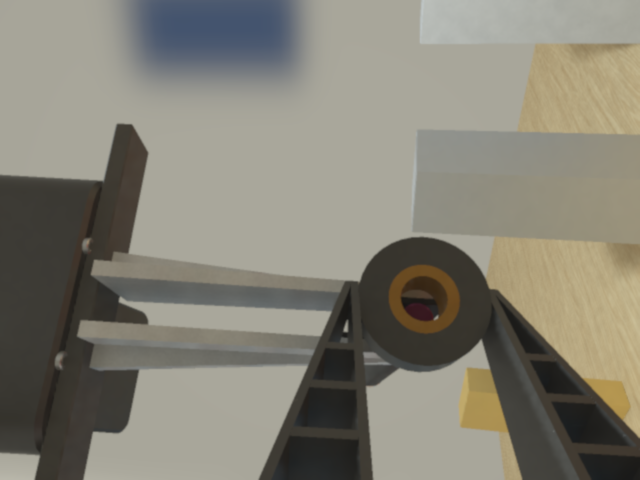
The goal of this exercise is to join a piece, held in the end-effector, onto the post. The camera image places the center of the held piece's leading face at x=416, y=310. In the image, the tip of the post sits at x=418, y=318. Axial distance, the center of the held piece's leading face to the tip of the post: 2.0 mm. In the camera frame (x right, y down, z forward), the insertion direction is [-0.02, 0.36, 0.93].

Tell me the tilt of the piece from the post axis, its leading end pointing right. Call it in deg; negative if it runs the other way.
+3.2
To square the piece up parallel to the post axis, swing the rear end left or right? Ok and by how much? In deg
3.2° right
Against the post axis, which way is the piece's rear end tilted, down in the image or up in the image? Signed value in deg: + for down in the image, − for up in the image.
-0.7
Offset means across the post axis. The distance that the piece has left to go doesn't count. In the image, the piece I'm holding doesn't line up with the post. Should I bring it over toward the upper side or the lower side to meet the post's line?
lower
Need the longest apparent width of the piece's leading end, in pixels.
125
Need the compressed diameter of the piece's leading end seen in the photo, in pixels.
116
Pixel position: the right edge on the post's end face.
x=432, y=318
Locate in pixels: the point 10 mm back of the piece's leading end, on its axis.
x=422, y=301
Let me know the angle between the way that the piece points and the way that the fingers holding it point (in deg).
52.7
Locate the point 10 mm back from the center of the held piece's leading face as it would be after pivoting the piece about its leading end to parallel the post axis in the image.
x=424, y=301
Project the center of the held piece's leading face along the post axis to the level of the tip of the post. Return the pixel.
x=415, y=312
